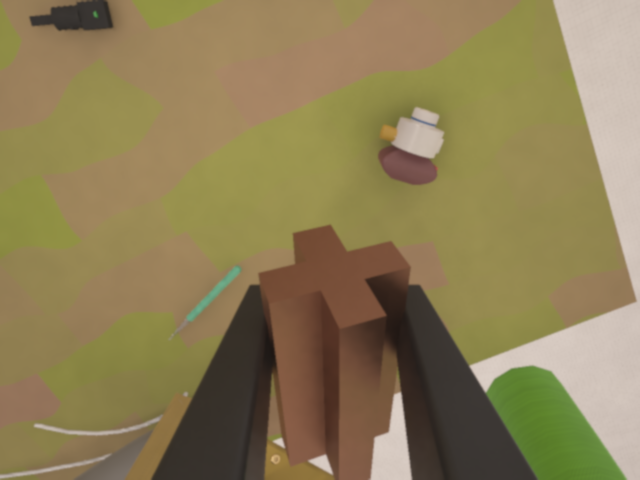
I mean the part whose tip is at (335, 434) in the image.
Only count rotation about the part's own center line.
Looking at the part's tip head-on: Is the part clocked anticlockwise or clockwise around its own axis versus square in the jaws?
Clockwise
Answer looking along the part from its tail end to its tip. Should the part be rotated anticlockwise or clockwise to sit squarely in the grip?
Clockwise
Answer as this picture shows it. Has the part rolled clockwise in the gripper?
No
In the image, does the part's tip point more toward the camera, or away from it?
Away
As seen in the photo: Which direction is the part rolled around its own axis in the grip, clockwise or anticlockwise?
Anticlockwise
